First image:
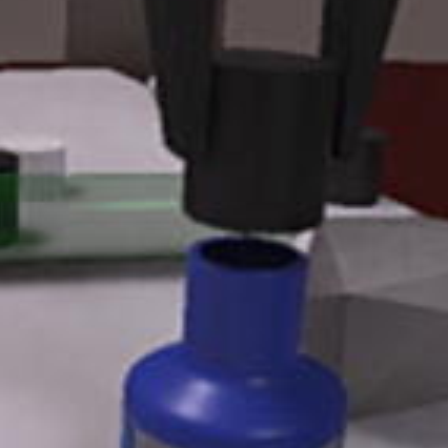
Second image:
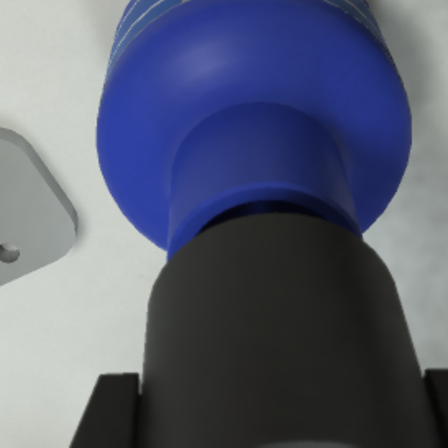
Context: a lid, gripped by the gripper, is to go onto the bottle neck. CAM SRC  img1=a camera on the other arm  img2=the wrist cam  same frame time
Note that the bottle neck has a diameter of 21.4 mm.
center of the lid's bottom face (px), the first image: [252, 214]
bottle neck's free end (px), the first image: [248, 253]
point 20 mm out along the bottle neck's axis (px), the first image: [257, 142]
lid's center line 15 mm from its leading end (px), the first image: [259, 129]
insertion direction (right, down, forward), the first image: [-0.06, 0.93, 0.35]
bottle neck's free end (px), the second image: [266, 269]
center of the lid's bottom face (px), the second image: [273, 316]
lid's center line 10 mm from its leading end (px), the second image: [280, 391]
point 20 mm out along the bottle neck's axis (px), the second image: [281, 413]
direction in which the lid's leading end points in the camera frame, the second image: [-0.01, -0.42, 0.91]
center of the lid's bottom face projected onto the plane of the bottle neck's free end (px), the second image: [268, 270]
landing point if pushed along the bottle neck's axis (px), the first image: [249, 253]
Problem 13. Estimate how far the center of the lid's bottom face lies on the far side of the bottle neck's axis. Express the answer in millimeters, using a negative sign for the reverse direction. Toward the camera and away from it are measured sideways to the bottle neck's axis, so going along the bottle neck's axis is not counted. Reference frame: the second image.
0.2
